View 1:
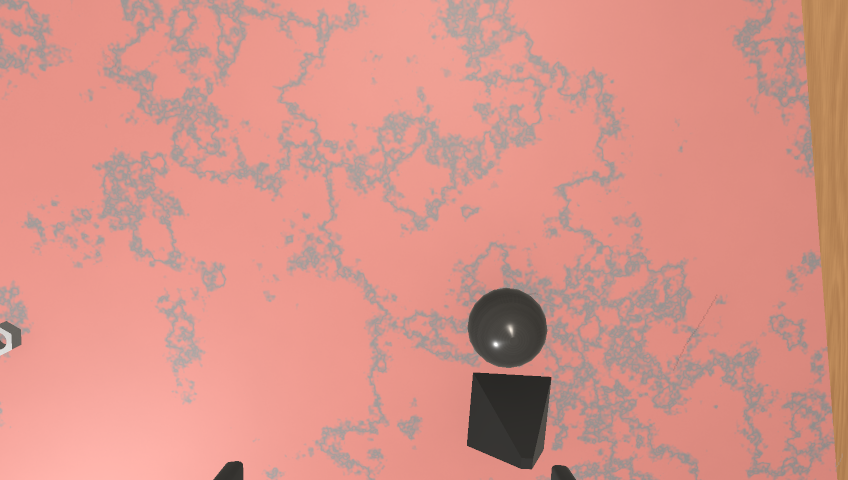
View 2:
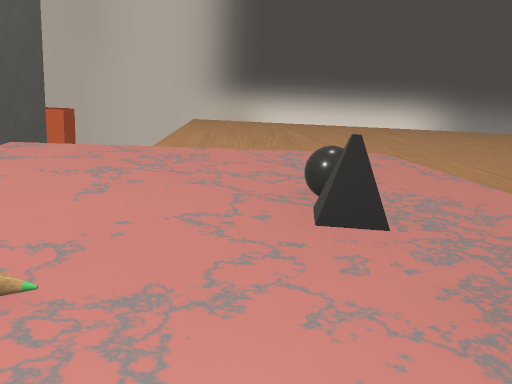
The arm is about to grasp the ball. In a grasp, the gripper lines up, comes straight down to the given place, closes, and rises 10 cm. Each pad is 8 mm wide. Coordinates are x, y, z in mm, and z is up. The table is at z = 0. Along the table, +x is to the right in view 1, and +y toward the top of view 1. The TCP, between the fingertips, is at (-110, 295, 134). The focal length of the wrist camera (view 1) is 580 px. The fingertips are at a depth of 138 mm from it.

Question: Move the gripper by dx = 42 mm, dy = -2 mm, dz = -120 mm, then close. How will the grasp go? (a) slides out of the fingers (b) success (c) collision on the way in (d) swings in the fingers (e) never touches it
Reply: b

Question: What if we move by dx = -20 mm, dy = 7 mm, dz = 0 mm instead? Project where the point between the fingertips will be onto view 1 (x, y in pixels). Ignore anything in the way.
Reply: (313, 448)

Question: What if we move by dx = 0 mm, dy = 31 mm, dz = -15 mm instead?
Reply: (398, 329)
